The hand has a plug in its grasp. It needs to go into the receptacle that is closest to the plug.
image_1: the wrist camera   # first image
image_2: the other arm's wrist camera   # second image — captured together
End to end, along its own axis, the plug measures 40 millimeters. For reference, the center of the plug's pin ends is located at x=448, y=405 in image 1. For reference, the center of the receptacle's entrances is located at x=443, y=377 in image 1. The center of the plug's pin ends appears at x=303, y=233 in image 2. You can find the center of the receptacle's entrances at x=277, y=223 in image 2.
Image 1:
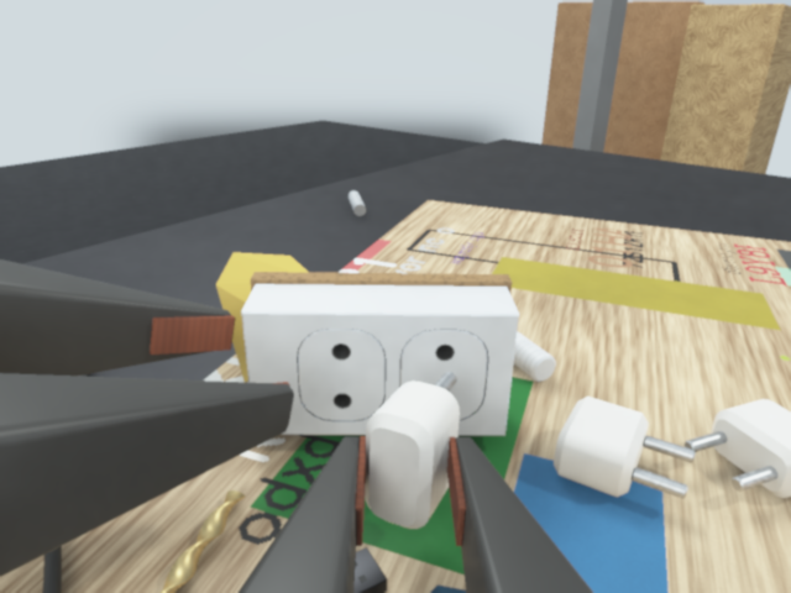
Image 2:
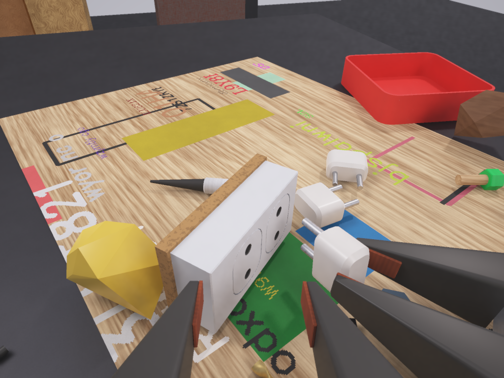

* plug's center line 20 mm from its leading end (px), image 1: x=423, y=438
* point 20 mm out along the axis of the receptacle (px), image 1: x=449, y=413
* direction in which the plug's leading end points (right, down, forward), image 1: [0.42, -0.29, 0.86]
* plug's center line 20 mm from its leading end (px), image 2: x=328, y=254
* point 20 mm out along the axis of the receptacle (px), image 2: x=309, y=236
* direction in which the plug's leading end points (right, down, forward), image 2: [-0.55, -0.46, 0.70]
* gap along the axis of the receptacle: 16.1 mm
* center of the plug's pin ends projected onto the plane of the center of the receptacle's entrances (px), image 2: x=277, y=223
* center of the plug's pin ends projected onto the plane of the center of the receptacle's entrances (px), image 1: x=444, y=376
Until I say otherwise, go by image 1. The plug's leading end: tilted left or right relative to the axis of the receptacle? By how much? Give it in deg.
24° right
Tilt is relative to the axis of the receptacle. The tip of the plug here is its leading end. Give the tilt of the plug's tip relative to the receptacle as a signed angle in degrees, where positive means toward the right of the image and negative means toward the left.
+24°
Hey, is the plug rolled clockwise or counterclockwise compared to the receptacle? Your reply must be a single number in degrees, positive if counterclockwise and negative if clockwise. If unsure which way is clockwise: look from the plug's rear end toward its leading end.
0
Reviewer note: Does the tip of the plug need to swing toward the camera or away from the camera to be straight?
The tip needs to swing 10° toward the camera.
